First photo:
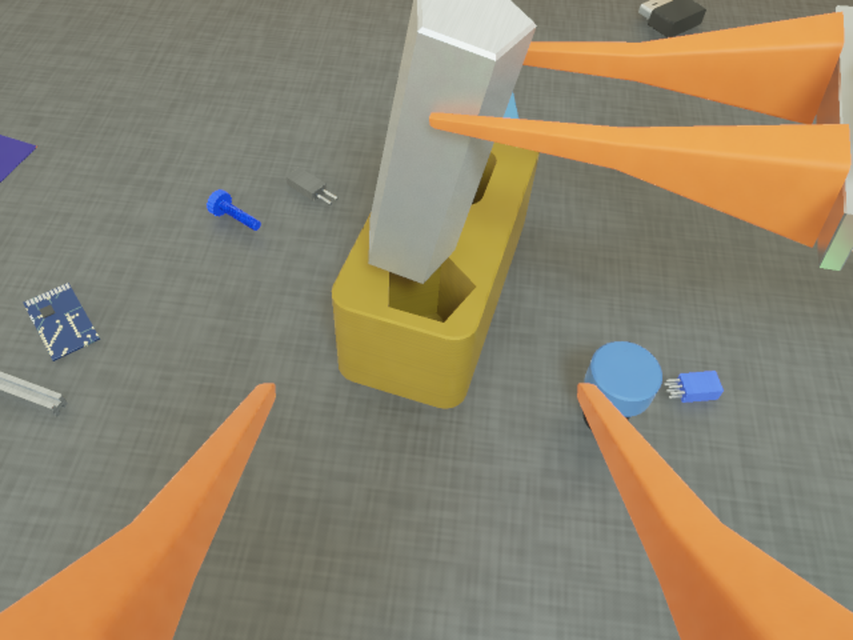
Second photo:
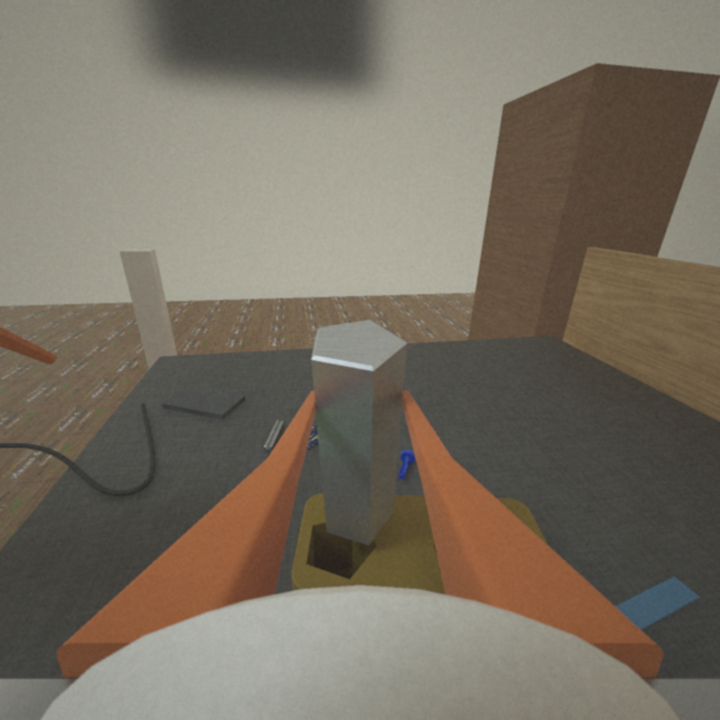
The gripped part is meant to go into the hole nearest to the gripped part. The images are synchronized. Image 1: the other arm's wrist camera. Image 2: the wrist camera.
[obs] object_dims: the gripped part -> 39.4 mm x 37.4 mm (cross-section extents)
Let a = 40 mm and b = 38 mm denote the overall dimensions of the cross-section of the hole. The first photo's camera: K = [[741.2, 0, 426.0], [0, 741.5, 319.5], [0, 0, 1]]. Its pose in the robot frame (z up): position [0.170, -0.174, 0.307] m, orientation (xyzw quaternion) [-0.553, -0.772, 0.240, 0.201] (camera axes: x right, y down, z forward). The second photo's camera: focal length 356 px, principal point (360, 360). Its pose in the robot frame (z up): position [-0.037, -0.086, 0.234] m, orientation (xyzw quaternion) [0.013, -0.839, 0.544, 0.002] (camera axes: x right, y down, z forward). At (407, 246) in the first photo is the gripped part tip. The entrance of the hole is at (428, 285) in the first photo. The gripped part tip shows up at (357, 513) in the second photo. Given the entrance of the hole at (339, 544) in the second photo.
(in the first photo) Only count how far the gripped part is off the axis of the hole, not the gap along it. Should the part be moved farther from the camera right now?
No

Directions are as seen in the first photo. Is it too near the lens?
No

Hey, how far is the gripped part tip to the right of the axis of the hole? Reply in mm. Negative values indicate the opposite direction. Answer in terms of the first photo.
-9.9

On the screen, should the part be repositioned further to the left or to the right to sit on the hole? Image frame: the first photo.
It should be repositioned further to the right.

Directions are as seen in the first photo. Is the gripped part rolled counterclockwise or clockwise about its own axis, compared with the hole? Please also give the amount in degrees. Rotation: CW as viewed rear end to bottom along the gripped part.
1.2° counterclockwise

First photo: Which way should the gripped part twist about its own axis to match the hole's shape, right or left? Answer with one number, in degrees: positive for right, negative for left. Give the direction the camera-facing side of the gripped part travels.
-1.2

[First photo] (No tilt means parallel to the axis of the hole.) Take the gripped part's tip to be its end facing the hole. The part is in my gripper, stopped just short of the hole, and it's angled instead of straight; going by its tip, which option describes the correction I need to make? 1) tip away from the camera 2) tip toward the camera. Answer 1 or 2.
2

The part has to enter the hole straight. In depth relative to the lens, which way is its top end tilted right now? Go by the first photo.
Toward the lens

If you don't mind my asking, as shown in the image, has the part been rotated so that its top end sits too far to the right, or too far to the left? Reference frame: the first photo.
Its top end sits 8.6° too far to the right.

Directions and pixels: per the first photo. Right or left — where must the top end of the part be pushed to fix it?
It must be pushed to the left.
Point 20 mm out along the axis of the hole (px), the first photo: (430, 254)
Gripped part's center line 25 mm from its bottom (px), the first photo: (417, 208)
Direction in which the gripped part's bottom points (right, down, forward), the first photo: [-0.19, 0.53, 0.83]
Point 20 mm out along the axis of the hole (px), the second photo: (339, 518)
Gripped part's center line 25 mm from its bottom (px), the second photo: (357, 485)
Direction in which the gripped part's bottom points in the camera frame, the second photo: [0.00, 0.84, 0.55]
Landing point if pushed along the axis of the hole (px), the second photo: (357, 525)
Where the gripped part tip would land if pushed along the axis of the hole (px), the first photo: (406, 261)
